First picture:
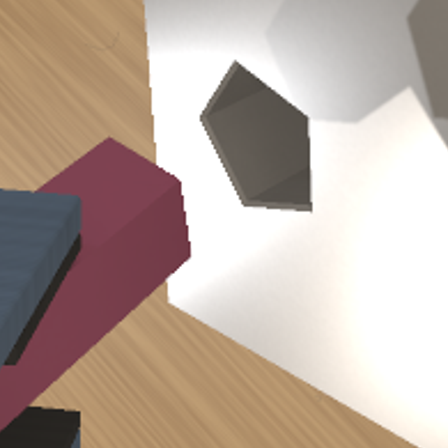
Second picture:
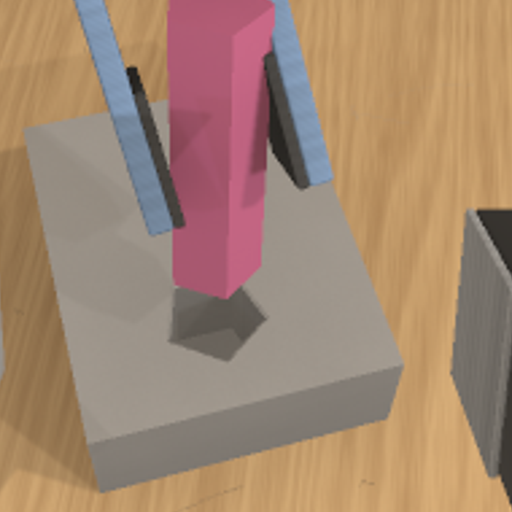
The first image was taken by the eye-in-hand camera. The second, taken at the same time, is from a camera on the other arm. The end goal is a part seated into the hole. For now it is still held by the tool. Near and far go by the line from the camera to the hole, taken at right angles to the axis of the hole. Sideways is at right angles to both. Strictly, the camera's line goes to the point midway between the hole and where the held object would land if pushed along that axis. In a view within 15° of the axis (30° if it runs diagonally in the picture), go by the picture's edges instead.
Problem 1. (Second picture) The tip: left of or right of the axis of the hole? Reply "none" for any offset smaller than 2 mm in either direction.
none
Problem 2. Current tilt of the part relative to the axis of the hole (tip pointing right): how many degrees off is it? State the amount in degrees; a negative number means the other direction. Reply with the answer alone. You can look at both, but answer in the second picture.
-1
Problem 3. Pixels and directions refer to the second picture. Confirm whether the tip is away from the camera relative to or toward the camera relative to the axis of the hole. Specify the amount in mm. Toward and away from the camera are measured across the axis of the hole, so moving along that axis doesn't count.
Toward, 0.3 mm
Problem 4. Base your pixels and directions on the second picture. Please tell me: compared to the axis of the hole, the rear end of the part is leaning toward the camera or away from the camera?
Away
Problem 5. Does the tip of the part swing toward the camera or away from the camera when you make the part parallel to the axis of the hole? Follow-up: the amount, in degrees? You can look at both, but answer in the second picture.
Away, 11°
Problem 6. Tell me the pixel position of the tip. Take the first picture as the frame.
(137, 203)
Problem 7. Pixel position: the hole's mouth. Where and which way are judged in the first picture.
(258, 142)
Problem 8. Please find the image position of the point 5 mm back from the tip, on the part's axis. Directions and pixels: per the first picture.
(108, 227)
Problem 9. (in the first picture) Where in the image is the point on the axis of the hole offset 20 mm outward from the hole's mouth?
(129, 209)
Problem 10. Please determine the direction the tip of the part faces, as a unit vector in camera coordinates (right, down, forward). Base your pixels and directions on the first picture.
[0.55, -0.38, 0.74]
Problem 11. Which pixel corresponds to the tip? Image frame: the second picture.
(213, 265)
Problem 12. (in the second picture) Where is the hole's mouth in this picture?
(213, 314)
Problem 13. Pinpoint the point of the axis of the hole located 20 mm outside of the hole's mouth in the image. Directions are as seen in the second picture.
(212, 259)
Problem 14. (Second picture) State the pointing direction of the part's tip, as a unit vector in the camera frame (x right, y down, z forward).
[-0.03, 0.73, 0.68]
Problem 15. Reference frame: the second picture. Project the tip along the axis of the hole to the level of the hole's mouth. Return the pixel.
(214, 316)
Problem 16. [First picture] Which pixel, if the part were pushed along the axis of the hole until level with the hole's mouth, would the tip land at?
(256, 142)
